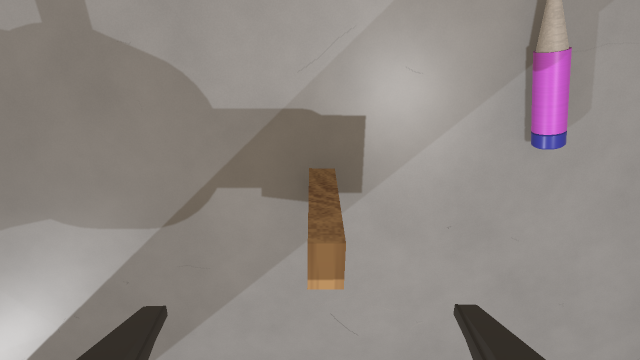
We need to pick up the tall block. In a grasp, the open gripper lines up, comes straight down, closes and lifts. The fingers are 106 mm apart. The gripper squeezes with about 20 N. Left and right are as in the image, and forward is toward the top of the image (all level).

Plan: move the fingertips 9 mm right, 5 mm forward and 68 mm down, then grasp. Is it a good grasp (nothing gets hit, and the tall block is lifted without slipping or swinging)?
Yes

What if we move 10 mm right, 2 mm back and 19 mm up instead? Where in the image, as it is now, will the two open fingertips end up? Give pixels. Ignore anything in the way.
[179, 352] and [501, 350]
